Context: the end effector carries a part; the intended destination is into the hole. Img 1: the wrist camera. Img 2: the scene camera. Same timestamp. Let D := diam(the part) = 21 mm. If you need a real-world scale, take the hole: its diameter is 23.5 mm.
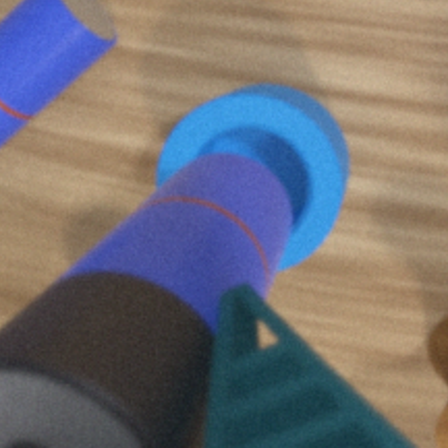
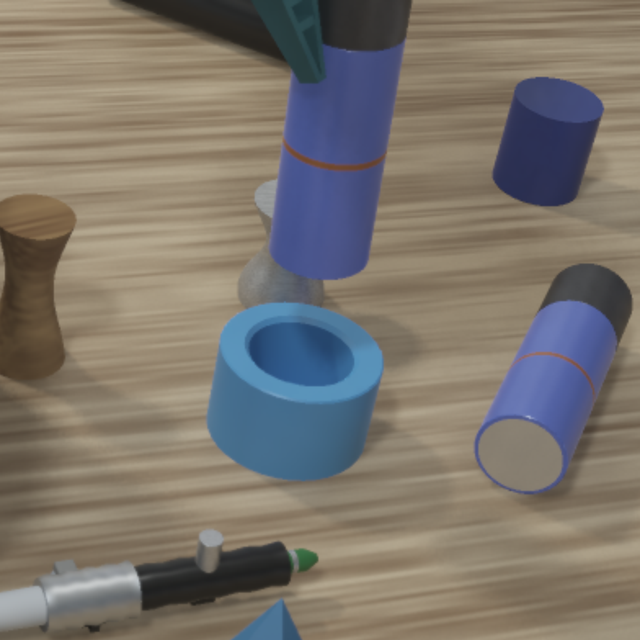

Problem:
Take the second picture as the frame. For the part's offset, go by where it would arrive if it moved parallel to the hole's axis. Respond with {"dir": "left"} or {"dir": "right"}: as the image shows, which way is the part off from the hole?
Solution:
{"dir": "left"}
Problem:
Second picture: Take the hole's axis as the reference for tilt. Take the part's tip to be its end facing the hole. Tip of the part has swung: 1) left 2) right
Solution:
2
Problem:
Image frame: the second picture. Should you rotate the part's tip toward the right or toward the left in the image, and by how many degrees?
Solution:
Toward the left, 3°
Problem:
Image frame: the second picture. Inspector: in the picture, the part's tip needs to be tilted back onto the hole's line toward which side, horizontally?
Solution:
Left
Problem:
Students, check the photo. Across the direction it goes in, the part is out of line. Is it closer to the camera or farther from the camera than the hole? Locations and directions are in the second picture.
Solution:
Closer
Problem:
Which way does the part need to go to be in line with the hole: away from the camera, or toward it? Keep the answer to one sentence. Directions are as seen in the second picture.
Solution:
It needs to go away from the camera.
